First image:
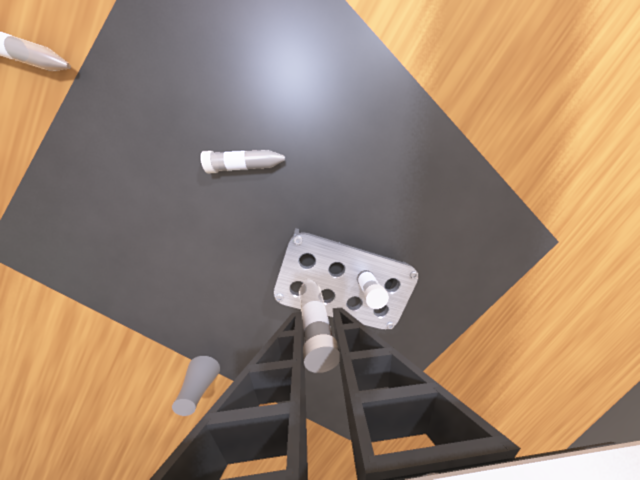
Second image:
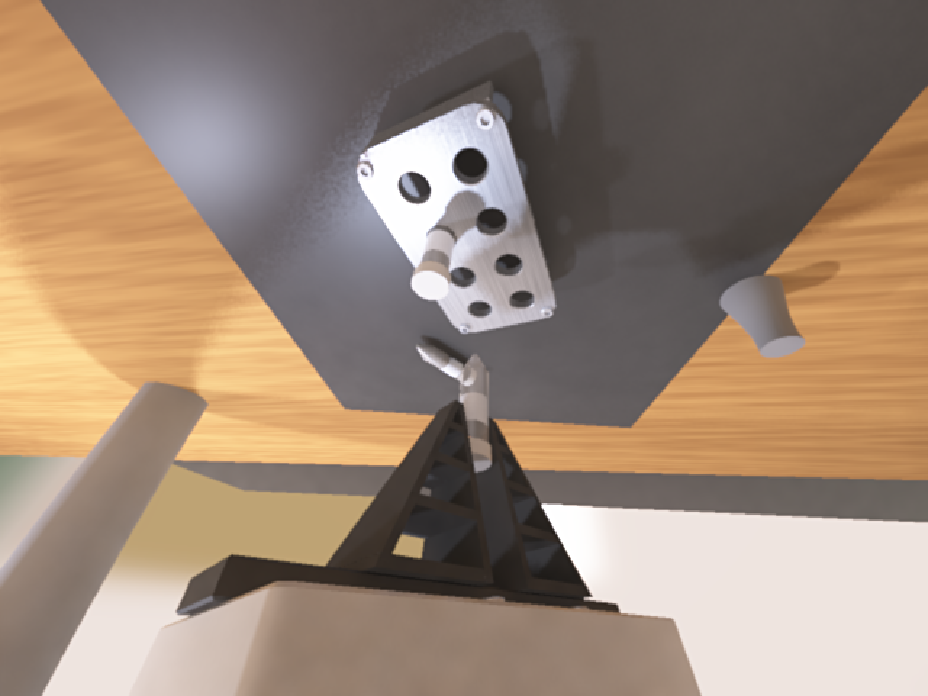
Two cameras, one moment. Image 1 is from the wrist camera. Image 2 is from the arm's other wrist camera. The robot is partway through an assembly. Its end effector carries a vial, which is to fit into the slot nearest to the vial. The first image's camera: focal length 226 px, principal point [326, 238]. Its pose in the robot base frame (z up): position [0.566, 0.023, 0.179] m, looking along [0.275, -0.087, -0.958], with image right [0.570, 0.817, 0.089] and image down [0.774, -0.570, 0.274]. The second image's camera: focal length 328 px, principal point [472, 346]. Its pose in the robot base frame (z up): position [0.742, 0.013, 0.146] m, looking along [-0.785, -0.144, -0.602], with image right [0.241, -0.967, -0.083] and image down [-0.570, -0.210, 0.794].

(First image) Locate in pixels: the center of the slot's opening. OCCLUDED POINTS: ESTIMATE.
[307, 261]
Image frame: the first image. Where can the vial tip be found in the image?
[307, 280]
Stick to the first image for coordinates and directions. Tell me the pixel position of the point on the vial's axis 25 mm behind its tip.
[313, 308]
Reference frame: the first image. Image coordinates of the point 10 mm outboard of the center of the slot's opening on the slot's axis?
[307, 266]
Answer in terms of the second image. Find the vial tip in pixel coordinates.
[475, 356]
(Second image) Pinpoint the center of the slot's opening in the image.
[479, 309]
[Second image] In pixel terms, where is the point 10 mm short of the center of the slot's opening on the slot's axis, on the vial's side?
[478, 323]
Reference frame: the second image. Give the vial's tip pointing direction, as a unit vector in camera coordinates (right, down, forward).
[0.03, -0.69, 0.73]
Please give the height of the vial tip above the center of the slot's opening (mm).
31
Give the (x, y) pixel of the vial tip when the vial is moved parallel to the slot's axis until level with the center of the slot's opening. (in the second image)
[479, 309]
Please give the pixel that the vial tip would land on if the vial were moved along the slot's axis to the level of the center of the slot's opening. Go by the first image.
[307, 261]
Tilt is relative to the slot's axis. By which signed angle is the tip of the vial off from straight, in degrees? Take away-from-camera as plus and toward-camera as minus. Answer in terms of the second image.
+10°
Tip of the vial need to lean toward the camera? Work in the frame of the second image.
Yes
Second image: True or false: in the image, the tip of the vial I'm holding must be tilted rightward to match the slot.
True
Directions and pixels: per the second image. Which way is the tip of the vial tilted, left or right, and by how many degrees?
Left, 2 degrees
